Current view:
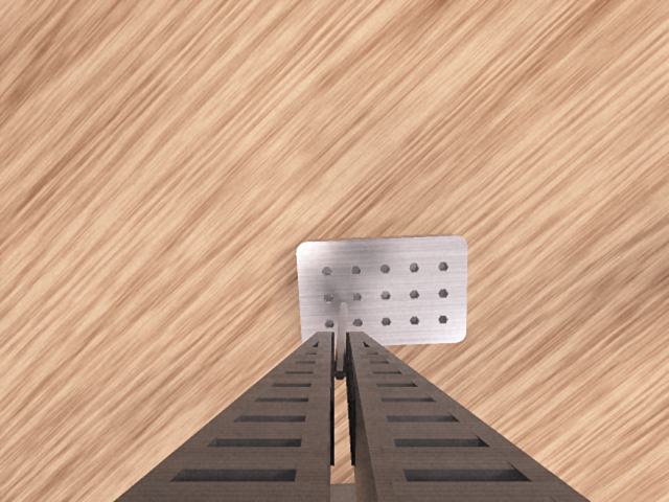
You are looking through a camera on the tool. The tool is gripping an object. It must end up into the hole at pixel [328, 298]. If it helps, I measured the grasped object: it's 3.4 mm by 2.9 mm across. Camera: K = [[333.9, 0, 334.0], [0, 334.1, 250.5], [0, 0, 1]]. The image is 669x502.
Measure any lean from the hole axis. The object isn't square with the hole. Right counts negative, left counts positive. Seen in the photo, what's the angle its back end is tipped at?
3°
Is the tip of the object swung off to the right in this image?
Yes.
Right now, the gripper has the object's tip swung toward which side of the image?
Right
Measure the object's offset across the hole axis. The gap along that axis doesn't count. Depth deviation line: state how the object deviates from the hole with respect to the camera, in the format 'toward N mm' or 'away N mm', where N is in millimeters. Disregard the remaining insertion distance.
away 2 mm
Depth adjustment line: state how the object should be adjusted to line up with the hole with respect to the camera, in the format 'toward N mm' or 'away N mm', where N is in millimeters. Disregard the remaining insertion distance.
toward 2 mm
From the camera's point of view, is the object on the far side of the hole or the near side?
The far side
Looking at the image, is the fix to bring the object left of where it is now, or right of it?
The fix is to bring it left.
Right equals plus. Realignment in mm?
-7 mm
